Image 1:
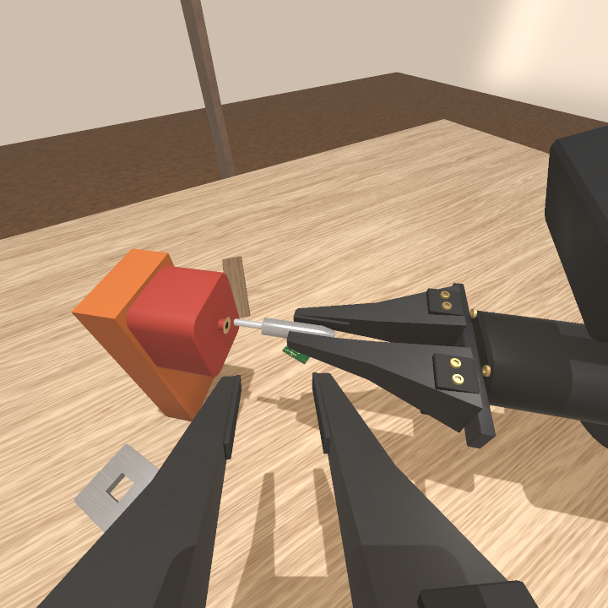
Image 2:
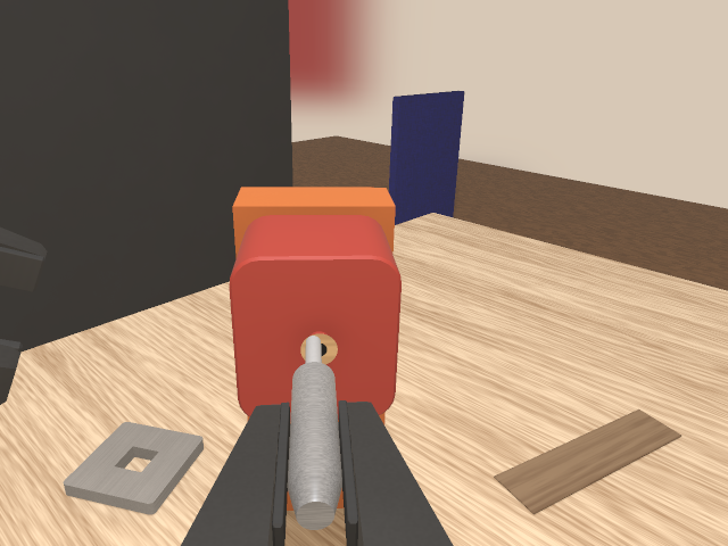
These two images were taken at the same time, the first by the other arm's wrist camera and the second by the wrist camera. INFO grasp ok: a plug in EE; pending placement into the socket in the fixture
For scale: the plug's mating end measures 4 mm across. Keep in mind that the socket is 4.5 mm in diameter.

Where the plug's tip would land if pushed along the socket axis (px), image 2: (313, 328)
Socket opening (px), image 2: (319, 349)
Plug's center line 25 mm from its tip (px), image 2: (314, 397)
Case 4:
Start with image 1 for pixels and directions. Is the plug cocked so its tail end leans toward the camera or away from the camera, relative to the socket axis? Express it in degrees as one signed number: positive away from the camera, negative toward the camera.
0.0
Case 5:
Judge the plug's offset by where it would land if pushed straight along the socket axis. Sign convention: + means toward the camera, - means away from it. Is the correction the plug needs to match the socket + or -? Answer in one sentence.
The correction is -.
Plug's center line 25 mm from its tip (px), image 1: (275, 327)
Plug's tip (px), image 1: (234, 321)
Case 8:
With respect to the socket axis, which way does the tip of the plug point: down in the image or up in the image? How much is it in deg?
0.0°
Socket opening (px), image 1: (226, 325)
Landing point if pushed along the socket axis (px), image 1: (223, 320)
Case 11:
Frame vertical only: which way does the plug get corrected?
Toward the bottom
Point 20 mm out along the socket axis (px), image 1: (258, 330)
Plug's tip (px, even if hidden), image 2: (313, 341)
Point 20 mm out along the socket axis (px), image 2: (320, 391)
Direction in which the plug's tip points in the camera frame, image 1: [-0.98, -0.13, 0.16]
